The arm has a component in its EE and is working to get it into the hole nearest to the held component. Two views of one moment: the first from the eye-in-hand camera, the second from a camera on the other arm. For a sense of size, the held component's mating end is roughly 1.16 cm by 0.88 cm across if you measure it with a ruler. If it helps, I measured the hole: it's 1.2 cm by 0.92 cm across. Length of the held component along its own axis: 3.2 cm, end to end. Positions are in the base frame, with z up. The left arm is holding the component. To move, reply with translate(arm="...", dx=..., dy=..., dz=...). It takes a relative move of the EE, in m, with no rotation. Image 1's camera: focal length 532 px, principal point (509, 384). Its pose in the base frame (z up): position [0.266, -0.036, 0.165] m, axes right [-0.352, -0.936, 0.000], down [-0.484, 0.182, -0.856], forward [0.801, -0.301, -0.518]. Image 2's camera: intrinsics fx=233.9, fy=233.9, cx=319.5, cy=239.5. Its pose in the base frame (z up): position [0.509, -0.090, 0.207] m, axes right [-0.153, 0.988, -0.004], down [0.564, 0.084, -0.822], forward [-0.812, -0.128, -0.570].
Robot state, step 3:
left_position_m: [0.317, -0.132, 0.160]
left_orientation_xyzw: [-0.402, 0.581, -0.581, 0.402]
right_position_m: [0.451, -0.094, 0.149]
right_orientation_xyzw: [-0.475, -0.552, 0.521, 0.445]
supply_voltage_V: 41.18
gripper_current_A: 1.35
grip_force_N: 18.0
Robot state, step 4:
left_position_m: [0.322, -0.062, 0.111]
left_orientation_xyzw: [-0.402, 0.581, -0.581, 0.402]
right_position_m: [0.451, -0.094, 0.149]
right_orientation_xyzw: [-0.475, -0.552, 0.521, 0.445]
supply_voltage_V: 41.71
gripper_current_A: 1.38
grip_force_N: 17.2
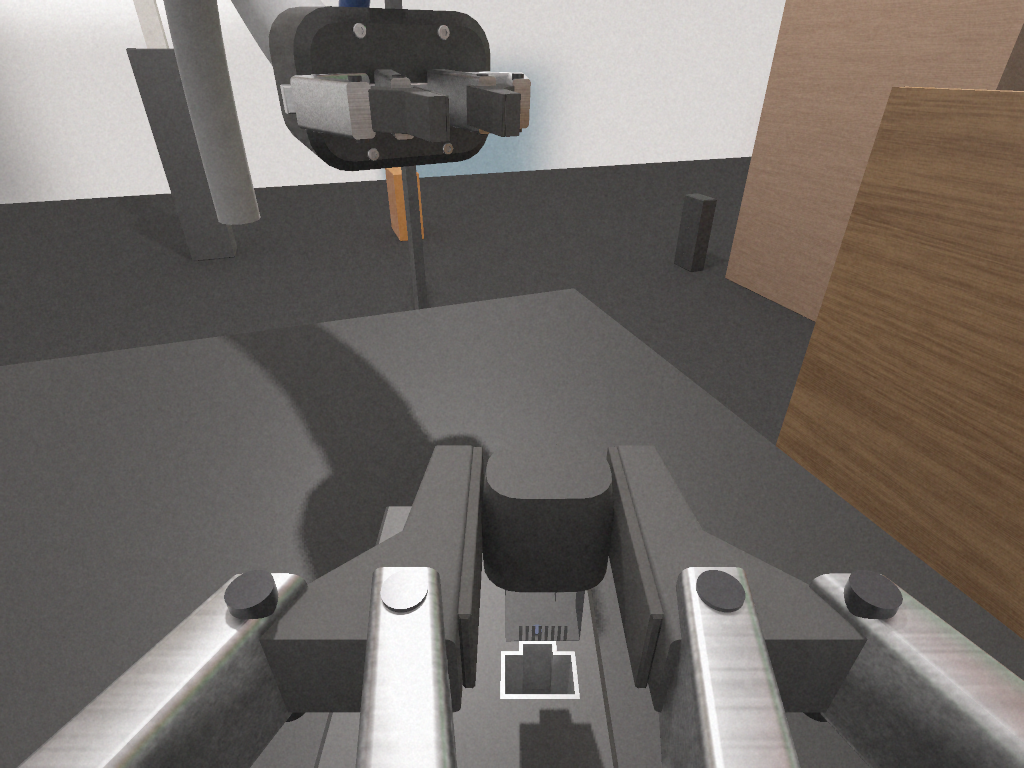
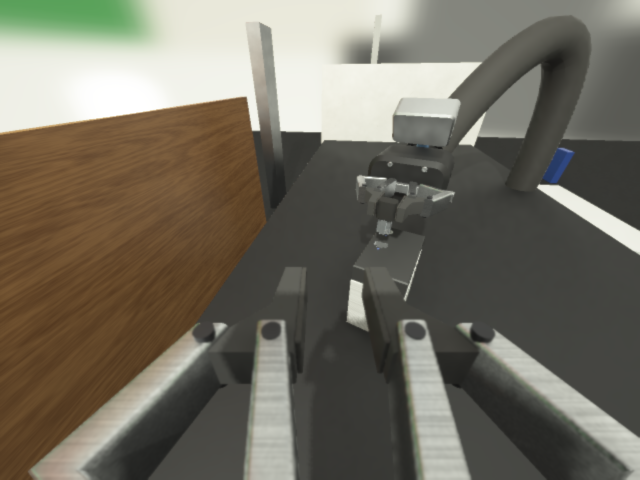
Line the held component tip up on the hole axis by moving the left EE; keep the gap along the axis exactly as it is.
translate(arm="left", dx=0.000, dy=0.000, dz=0.000)

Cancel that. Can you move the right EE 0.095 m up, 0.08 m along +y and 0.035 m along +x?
translate(arm="right", dx=0.035, dy=0.080, dz=0.095)
